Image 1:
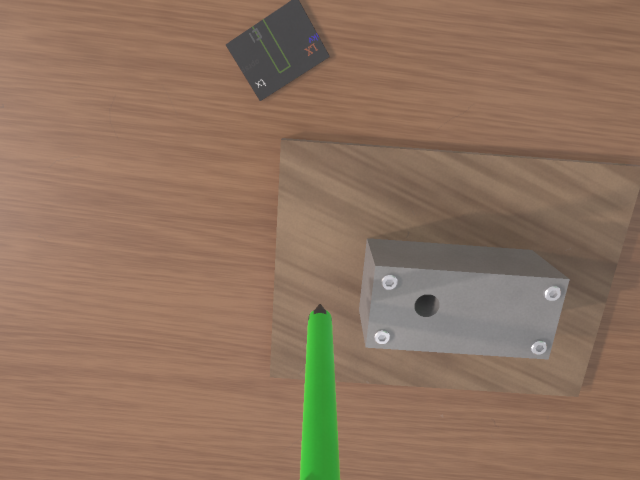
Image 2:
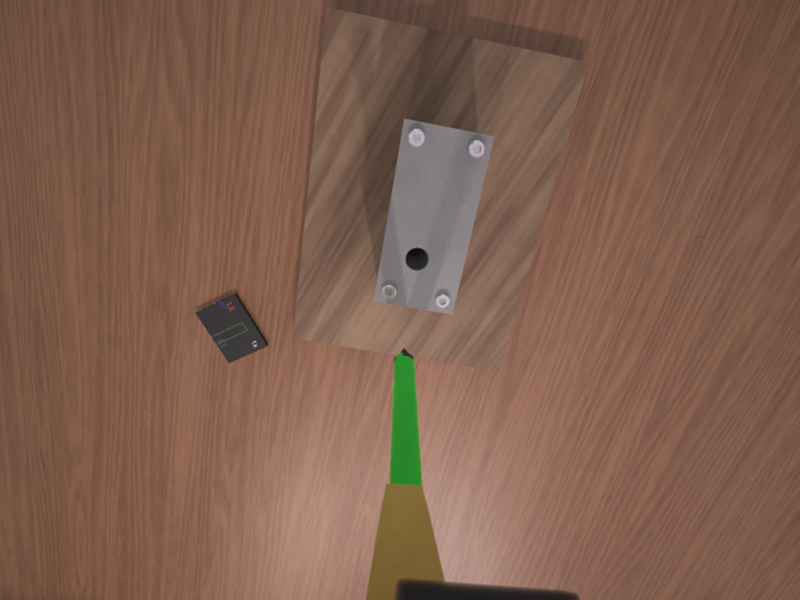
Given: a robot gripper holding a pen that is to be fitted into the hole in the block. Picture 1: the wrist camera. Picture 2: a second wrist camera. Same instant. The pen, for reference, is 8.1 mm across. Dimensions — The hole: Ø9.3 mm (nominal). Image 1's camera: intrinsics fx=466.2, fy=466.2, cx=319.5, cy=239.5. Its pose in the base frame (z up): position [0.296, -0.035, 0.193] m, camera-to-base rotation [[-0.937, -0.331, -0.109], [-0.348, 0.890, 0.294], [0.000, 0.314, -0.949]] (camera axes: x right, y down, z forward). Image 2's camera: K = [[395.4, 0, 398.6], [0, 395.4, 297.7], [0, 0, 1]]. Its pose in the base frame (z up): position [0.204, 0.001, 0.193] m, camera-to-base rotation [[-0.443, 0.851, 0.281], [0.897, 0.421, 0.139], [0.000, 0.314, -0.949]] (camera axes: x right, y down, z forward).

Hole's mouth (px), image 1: (427, 305)
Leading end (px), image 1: (320, 304)
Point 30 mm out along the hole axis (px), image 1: (448, 349)
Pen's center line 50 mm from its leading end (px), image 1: (319, 388)
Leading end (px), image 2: (404, 349)
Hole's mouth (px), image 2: (417, 259)
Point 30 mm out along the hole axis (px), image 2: (420, 279)
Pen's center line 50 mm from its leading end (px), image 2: (405, 420)
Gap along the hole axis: 1.1 mm
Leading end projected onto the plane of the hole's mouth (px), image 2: (404, 347)
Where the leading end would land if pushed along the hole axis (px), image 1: (320, 303)

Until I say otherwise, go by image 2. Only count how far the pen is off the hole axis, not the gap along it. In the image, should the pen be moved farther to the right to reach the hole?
Yes

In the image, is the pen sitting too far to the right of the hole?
No

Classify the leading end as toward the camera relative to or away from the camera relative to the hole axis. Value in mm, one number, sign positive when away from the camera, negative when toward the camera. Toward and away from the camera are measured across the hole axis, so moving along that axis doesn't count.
38.3

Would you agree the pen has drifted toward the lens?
No

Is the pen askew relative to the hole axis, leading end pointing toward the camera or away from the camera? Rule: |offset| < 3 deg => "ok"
ok

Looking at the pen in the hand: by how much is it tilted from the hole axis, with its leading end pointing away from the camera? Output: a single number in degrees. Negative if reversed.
0

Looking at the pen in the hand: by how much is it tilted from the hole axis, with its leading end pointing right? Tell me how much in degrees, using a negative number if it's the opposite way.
0

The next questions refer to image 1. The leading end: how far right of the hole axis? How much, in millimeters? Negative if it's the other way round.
-37.7

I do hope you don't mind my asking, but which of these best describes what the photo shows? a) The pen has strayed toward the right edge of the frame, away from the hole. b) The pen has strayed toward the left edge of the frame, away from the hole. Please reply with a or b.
b
